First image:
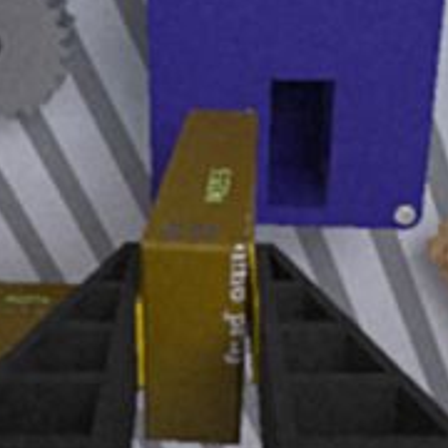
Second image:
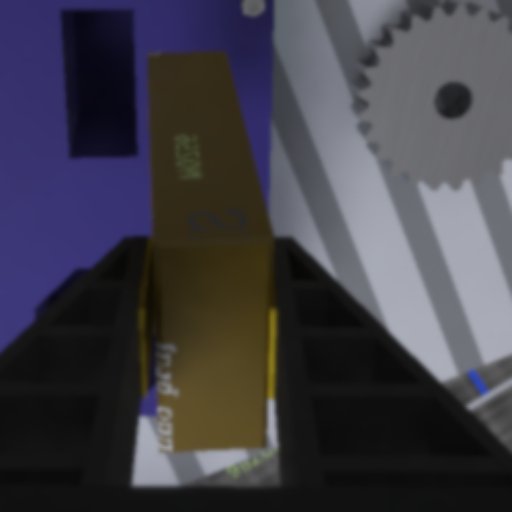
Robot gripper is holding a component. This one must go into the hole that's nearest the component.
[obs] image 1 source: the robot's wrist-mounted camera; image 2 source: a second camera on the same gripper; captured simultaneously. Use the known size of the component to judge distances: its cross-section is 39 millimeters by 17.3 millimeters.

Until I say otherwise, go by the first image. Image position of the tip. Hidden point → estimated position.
(222,181)
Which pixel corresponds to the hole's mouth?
(299,145)
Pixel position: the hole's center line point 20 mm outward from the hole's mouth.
(302,170)
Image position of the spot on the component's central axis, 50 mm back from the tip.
(207,264)
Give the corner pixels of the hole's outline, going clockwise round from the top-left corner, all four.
(270,78), (335,80), (327,208), (266,206)
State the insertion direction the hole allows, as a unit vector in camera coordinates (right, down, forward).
[0.07, -0.38, 0.92]
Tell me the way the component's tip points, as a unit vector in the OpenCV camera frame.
[0.09, -0.33, 0.94]
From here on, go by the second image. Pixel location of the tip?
(187,132)
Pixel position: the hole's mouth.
(100,85)
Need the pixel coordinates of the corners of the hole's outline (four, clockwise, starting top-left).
(60,9), (133,8), (138,156), (69,158)
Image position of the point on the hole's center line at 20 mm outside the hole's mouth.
(96,112)
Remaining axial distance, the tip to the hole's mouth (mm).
31.9 mm
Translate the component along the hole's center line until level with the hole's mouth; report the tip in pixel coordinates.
(182,88)
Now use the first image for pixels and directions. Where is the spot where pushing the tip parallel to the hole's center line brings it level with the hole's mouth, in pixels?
(228,140)
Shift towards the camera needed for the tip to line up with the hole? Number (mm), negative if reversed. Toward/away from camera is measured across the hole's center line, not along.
-1.3
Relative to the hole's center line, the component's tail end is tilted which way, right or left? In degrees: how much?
Left, 1°
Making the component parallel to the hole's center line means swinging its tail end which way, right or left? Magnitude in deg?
Right, 1°
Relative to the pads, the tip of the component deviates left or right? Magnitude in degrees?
Right, 4°
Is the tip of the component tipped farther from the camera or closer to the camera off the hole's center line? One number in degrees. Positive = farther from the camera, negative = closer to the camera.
+3
